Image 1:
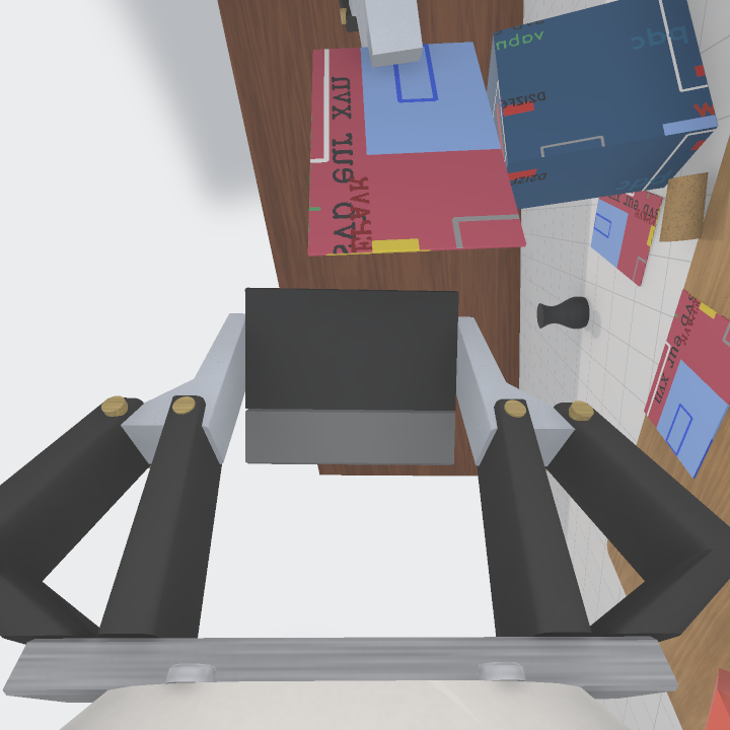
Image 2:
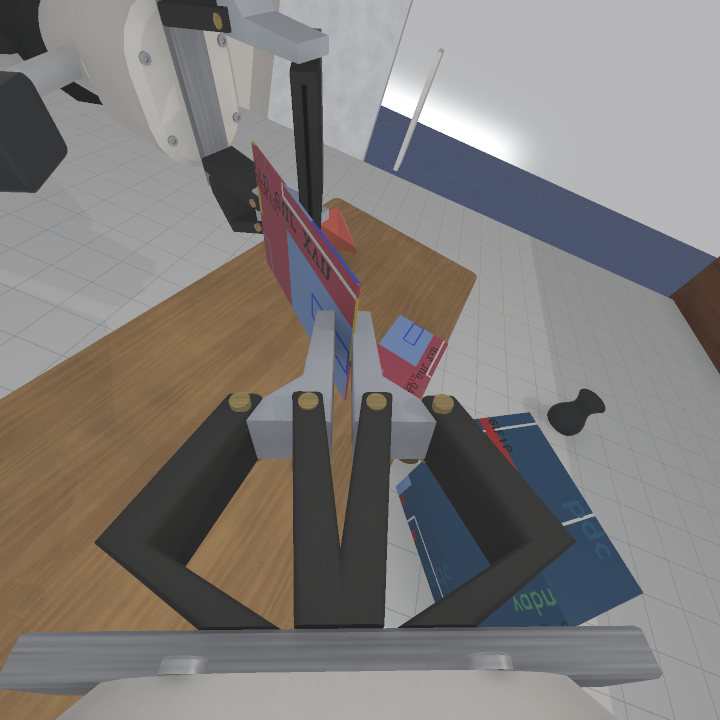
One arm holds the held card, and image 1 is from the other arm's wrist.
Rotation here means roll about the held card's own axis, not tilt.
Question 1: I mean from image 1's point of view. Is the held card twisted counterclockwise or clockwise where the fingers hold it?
counterclockwise

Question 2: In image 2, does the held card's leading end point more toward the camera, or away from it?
away

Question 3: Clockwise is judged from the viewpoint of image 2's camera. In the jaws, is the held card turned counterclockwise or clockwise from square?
clockwise
